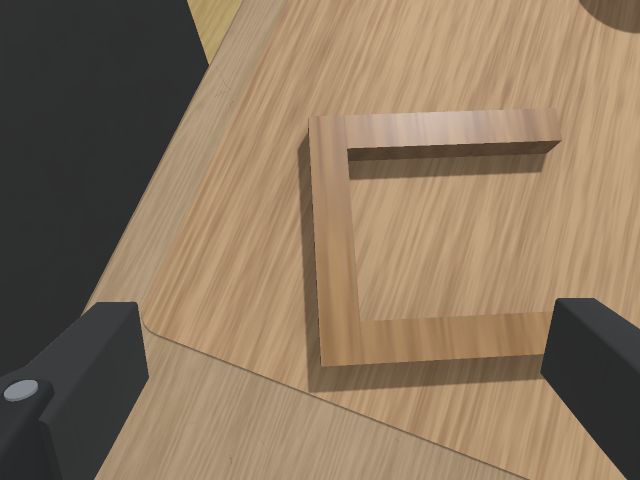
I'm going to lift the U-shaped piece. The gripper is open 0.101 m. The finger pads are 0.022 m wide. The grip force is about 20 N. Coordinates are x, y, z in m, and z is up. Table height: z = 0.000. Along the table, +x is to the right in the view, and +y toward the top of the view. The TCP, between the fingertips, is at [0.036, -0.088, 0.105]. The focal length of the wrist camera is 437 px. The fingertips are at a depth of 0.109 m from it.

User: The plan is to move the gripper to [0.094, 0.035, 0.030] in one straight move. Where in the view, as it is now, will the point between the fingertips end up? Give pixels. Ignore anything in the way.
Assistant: [448, 89]

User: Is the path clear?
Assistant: Yes.

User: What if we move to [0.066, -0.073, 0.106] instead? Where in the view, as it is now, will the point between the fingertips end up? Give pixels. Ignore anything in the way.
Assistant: [463, 280]

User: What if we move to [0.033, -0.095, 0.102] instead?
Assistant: [337, 369]
